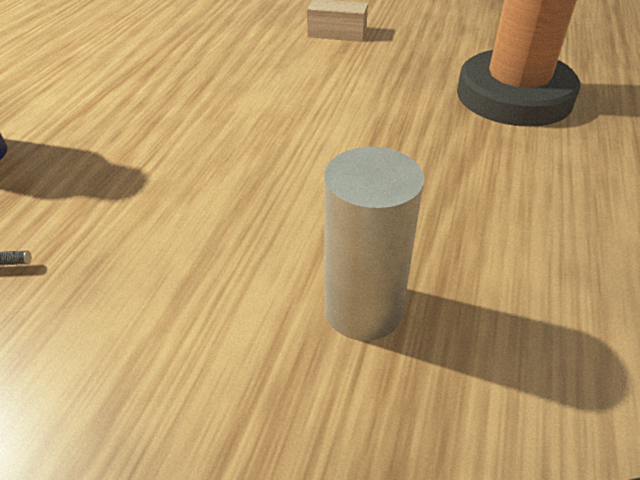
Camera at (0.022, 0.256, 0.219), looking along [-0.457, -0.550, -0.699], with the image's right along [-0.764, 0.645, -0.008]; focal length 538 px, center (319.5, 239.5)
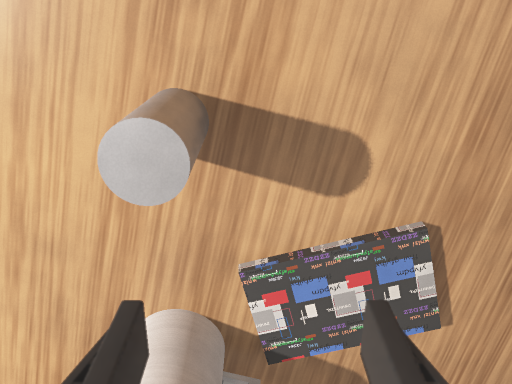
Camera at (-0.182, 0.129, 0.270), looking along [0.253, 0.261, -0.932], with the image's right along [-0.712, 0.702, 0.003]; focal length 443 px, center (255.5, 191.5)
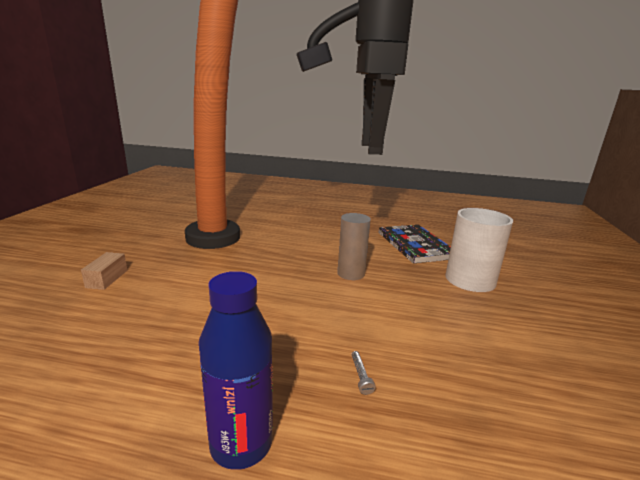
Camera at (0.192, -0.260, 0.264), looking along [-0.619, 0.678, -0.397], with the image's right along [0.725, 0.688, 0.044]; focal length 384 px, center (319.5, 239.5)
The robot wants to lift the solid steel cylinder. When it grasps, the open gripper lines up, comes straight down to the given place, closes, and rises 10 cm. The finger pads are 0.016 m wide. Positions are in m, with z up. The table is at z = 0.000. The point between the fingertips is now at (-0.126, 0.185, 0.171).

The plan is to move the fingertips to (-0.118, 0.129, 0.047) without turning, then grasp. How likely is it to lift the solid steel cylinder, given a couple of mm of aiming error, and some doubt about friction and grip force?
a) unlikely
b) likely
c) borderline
c
